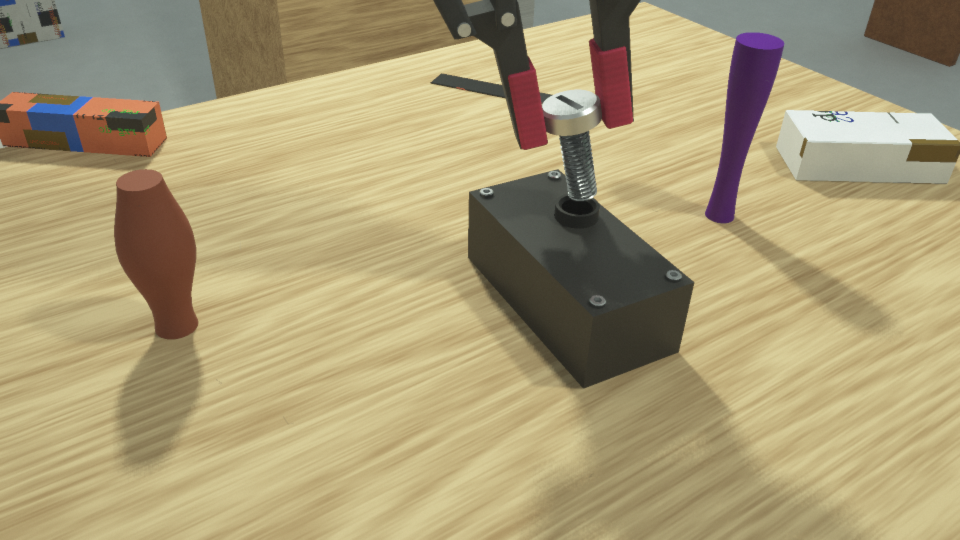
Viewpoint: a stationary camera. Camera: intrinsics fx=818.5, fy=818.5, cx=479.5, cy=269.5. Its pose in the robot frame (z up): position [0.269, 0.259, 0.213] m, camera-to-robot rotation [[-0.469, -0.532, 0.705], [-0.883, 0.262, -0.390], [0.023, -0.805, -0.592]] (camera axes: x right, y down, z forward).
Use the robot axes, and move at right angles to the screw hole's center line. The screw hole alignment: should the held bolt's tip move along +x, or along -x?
-x

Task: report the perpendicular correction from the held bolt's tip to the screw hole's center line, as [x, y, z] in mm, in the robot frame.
[-1.6, 3.3, 0.0]

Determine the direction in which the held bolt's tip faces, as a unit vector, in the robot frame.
[-0.10, -0.20, -0.98]

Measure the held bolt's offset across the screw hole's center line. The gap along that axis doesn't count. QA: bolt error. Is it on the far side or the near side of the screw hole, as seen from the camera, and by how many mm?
Far side, 3.3 mm

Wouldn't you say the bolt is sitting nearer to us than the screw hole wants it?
No

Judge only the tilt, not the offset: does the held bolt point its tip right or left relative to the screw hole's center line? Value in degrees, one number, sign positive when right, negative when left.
13

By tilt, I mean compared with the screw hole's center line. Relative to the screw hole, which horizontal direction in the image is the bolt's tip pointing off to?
Right
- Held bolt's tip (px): [582, 193]
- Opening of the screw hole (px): [577, 204]
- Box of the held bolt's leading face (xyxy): [568, 186, 597, 201]
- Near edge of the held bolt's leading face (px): [582, 201]
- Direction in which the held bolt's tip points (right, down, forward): [0.20, 0.79, 0.59]
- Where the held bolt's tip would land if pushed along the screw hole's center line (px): [582, 200]
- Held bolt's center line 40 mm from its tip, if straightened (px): [593, 102]
